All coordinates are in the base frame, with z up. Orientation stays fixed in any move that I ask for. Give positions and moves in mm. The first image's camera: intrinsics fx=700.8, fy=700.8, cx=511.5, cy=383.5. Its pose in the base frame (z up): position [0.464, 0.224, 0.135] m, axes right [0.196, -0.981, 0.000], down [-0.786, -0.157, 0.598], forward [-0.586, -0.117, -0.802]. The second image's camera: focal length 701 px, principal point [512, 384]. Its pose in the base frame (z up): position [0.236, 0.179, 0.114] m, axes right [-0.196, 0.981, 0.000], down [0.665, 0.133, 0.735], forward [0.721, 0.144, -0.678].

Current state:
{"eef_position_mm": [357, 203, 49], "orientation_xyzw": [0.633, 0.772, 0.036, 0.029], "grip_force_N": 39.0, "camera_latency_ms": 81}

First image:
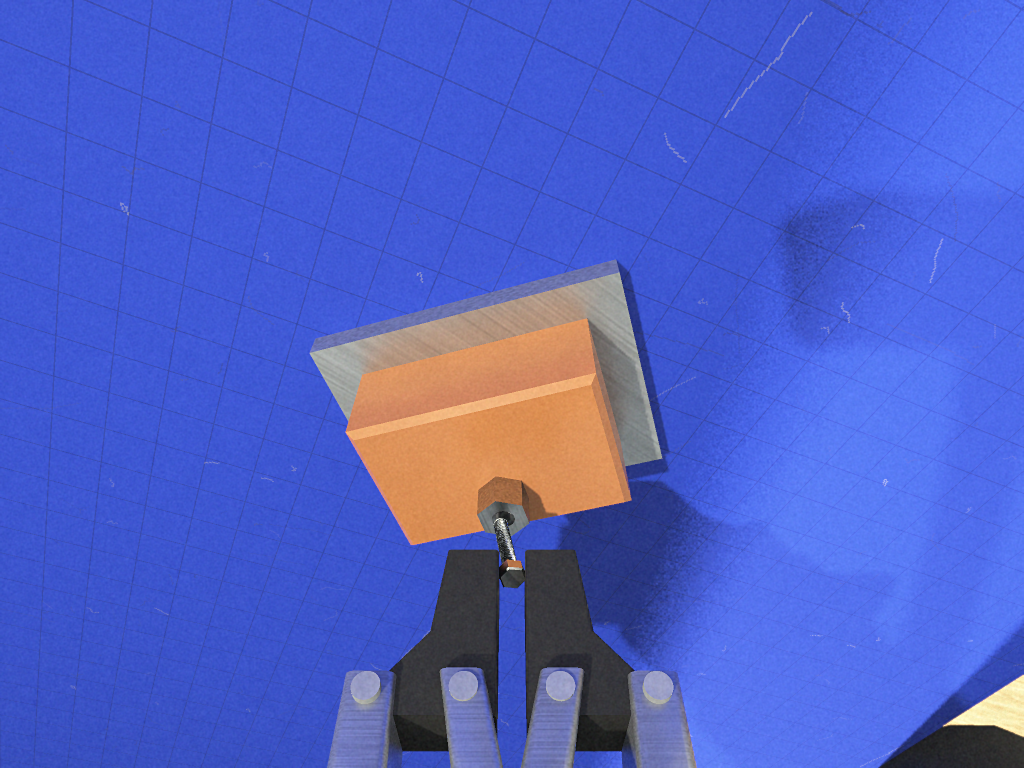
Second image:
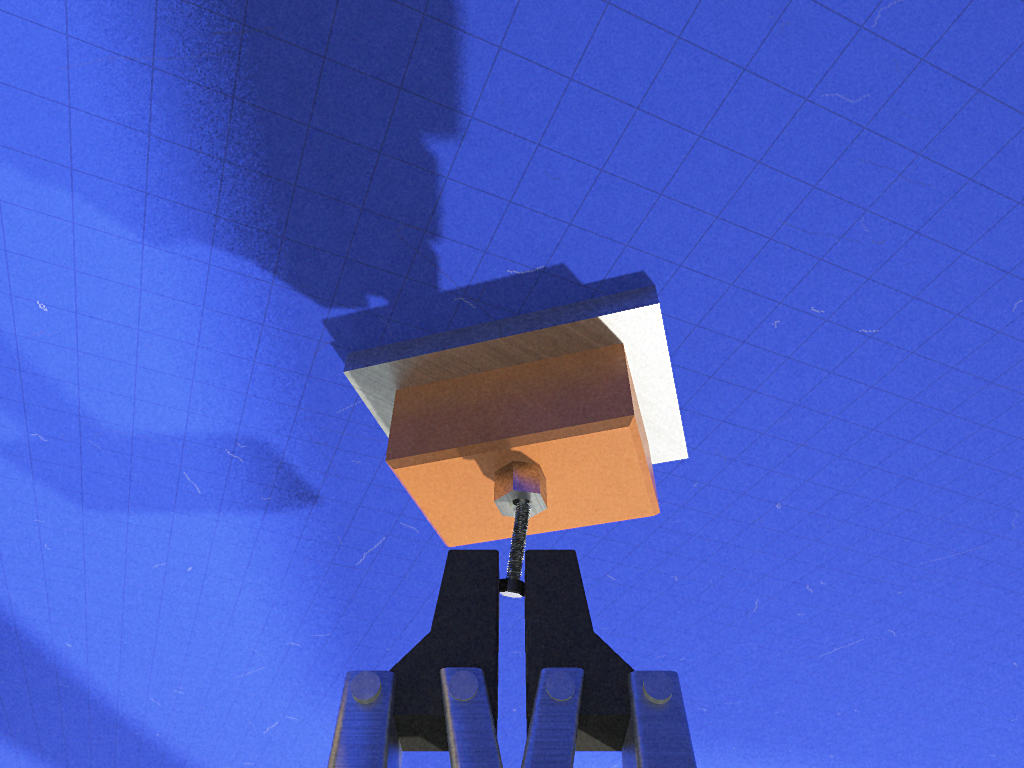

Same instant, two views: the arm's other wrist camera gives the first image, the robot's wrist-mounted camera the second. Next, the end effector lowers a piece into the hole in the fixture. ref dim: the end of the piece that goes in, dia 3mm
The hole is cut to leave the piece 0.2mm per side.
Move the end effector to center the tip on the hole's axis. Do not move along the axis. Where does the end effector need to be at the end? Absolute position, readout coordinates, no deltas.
[358, 203, 49]
